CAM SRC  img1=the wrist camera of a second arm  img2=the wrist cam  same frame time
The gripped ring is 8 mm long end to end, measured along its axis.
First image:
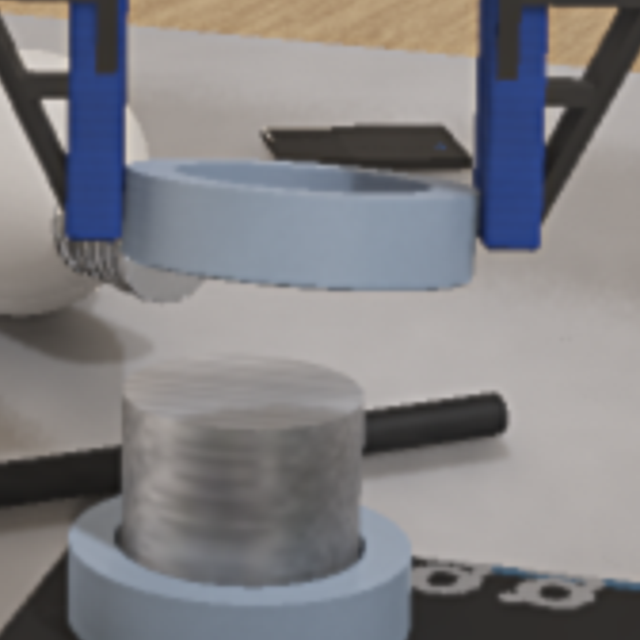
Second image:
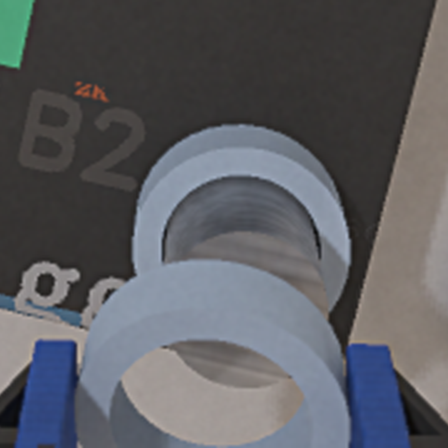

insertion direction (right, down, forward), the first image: [0.02, 0.96, 0.27]
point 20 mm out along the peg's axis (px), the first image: (248, 172)
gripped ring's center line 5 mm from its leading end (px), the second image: (211, 403)

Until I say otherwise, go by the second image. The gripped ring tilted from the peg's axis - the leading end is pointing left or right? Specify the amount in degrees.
right, 3.3 degrees

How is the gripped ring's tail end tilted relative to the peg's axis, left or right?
left
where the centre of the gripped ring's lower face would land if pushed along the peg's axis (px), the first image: (290, 392)

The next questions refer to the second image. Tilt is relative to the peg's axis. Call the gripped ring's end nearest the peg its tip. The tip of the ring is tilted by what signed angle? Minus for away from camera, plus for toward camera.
+9.0°

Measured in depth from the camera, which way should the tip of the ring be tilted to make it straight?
Away from the camera
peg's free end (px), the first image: (242, 390)
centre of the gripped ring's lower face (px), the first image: (294, 266)
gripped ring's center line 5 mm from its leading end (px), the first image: (299, 209)
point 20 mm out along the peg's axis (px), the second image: (252, 418)
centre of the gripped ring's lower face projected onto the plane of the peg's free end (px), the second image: (212, 310)
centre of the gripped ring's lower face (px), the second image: (213, 368)
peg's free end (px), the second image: (244, 310)
